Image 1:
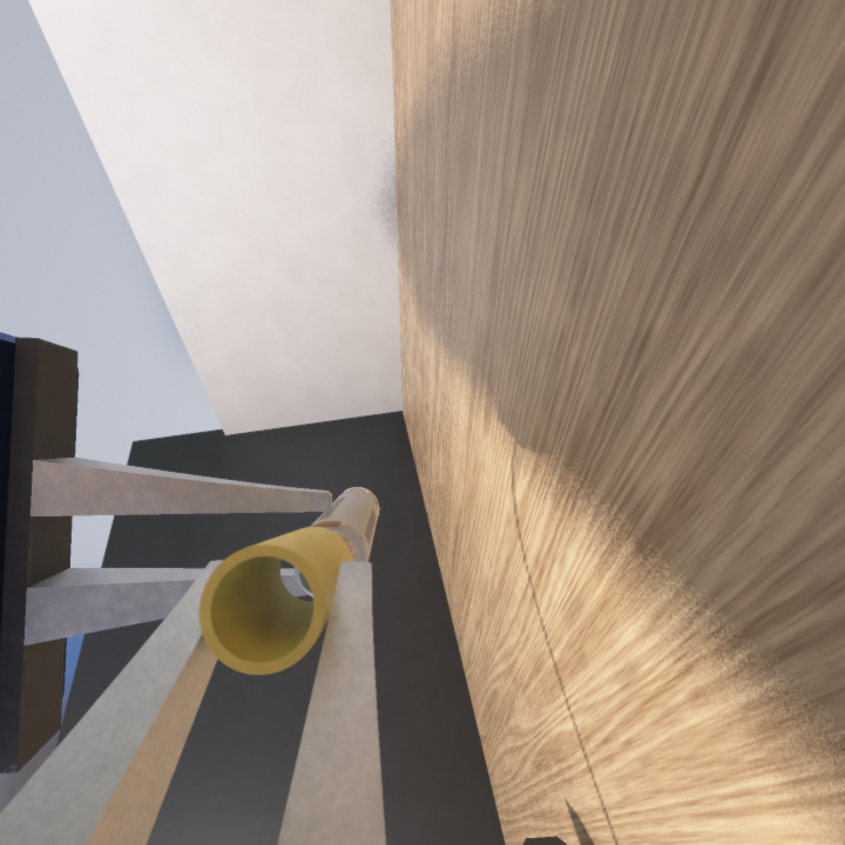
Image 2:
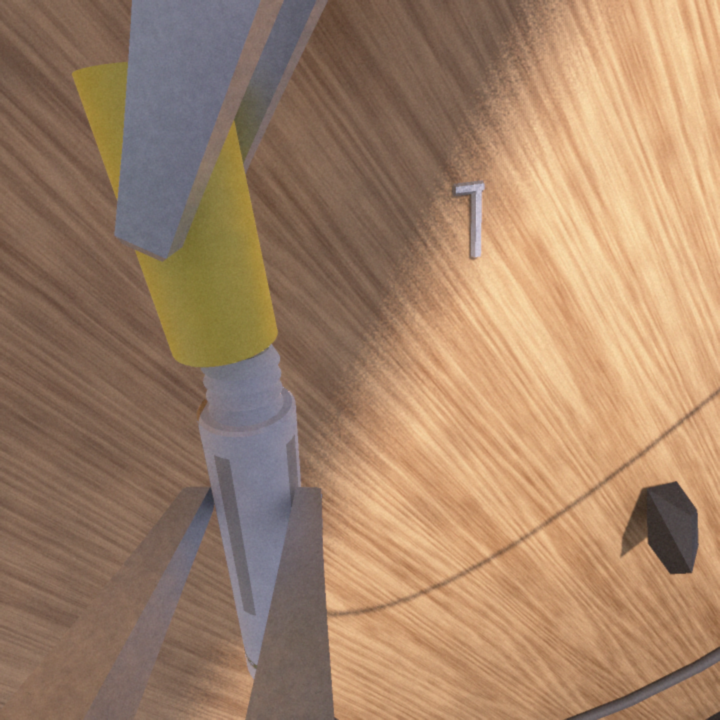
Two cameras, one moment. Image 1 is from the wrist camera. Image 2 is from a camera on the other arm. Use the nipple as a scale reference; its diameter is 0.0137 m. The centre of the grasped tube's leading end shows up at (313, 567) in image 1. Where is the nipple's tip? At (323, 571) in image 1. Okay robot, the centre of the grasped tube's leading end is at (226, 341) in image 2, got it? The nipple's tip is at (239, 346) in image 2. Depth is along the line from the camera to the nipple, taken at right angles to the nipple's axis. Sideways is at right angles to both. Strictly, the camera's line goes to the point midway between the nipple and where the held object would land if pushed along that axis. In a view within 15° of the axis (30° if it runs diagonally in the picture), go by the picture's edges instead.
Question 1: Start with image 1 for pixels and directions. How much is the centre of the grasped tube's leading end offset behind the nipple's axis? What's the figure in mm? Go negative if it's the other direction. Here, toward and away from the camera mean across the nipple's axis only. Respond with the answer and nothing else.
-0.2

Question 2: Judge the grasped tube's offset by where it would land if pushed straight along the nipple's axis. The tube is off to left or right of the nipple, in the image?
Left

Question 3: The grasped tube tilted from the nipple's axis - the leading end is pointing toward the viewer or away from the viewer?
away

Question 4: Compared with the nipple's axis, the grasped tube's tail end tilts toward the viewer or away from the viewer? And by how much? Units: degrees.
toward, 5°
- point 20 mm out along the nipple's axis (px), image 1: (307, 601)
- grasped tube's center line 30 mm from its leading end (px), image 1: (276, 597)
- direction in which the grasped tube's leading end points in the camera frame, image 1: [-0.03, 0.14, 0.99]
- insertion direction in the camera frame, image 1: [-0.06, 0.04, 1.00]
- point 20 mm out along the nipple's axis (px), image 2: (223, 228)
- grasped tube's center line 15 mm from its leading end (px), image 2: (202, 253)
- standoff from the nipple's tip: 1.9 mm
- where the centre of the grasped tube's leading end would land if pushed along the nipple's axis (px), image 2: (228, 351)
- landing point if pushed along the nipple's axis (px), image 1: (314, 565)

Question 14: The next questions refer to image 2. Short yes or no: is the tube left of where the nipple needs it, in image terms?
Yes

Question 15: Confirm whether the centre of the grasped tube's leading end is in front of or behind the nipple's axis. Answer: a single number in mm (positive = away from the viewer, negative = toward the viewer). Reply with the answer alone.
-1.4
